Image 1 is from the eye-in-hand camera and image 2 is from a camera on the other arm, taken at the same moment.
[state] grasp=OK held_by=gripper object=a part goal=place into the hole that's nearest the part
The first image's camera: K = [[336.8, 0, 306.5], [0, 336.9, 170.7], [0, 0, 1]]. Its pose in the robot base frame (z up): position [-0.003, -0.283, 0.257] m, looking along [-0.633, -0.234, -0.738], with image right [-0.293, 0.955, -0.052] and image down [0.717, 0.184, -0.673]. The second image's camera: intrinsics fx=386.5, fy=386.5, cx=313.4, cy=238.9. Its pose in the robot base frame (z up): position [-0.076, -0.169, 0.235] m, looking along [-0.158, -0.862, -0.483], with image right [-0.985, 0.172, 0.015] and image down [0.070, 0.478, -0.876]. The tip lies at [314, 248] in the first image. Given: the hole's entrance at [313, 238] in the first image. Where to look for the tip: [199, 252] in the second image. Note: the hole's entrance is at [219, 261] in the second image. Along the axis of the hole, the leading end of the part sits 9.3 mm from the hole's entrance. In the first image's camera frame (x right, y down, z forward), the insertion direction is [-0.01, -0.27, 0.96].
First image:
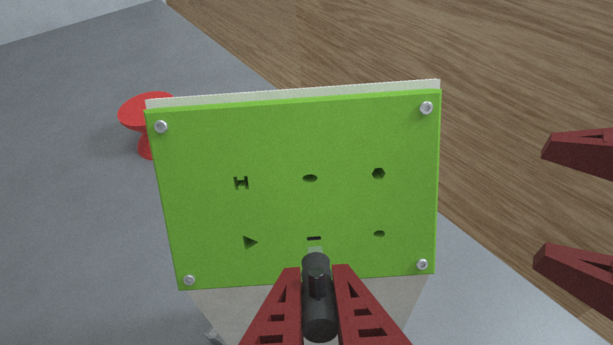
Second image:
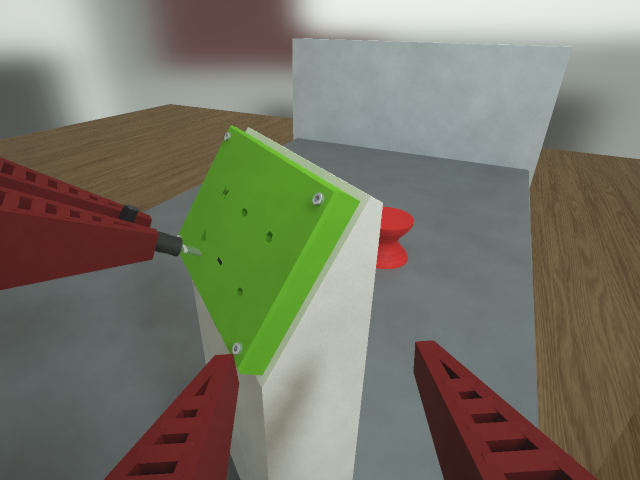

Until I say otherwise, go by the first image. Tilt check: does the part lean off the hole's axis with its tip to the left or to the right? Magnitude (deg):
0°
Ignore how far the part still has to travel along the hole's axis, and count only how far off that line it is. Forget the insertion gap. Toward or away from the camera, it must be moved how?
Away from the camera
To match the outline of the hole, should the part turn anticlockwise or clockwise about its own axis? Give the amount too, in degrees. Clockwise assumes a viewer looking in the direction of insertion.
0°
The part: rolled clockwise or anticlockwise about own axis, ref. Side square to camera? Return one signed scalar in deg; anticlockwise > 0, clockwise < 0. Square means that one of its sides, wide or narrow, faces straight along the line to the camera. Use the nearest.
0
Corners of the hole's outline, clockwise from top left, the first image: [306, 236], [320, 235], [321, 239], [307, 240]
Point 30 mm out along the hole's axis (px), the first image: [317, 289]
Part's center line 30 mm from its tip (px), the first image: [318, 308]
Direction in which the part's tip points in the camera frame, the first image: [-0.01, -0.27, 0.96]
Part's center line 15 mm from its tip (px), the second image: [161, 242]
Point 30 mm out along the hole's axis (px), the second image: [144, 240]
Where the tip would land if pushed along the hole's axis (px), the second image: [220, 258]
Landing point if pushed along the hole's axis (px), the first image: [313, 235]
